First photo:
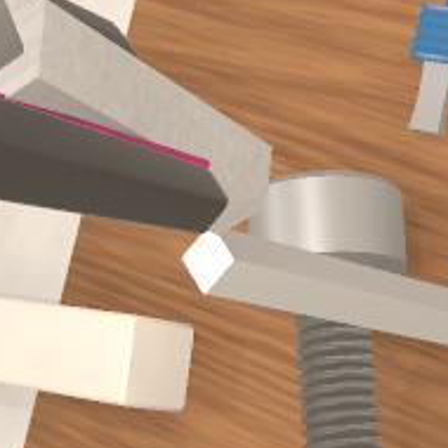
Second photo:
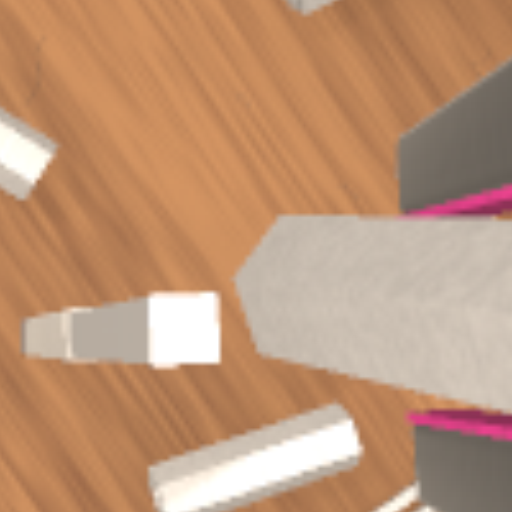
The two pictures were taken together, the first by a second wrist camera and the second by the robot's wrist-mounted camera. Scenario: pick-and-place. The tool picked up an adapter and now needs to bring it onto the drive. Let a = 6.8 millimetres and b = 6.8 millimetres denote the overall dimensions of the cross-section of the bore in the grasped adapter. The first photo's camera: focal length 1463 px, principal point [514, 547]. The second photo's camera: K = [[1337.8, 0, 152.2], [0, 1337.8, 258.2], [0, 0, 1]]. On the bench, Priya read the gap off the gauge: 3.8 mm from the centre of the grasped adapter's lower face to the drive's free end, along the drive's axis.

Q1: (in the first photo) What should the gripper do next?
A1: Swing the adapter's back end 7° down in the image and 12° away from the camera, pivoting on its leading end. Twist it 11° counterclockwise, as seen from its back end. Move the adapter 1.00 cm down in the image and 0.34 cm away from the camera. Then slide it straight on.
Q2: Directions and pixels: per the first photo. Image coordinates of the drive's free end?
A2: [207, 259]
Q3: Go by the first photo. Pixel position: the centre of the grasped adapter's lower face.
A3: [224, 177]
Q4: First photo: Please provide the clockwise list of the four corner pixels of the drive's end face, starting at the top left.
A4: [211, 222], [234, 260], [204, 295], [181, 258]
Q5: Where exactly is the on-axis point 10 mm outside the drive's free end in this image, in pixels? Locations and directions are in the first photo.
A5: [148, 244]
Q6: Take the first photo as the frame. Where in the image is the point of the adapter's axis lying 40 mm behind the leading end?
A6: [12, 56]
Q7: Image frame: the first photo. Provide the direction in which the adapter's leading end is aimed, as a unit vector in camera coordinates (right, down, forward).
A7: [0.31, 0.04, 0.95]
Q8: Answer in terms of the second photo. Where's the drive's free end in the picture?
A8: [184, 329]
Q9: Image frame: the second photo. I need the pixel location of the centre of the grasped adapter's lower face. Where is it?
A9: [302, 290]
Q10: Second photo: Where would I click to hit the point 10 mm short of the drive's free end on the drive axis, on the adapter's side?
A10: [207, 327]
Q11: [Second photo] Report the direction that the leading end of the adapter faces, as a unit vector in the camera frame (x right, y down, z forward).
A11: [-0.37, -0.04, 0.93]
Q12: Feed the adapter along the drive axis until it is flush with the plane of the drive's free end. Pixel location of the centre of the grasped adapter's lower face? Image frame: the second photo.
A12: [291, 291]
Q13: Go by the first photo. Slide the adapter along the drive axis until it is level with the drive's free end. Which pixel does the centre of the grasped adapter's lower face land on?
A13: [245, 184]
